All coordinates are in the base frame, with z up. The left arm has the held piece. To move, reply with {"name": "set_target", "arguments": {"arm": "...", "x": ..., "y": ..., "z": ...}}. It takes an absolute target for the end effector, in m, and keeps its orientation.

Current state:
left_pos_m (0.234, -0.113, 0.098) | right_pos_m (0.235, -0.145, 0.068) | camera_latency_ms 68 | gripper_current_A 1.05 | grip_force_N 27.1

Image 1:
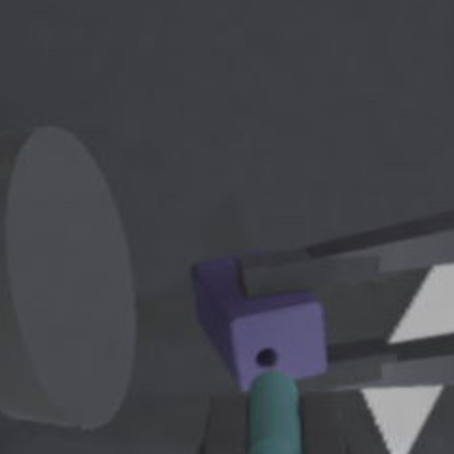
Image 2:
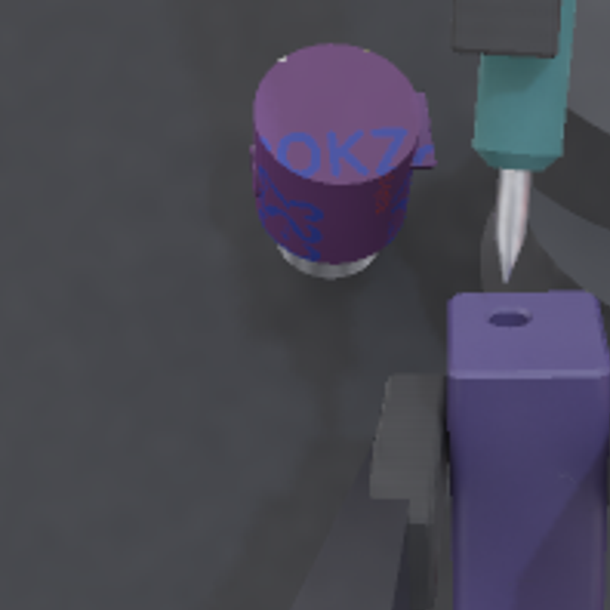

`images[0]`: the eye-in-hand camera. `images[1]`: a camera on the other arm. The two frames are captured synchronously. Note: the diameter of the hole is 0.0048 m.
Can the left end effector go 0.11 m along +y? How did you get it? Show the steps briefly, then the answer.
Now at (0.234, -0.113, 0.098)
Move by (0.000, 0.110, 0.000)
x: 0.234 + 0.000 = 0.234
y: -0.113 + 0.110 = -0.003
z: 0.098 + 0.000 = 0.098
=> {"name": "set_target", "arguments": {"arm": "left", "x": 0.234, "y": -0.003, "z": 0.098}}
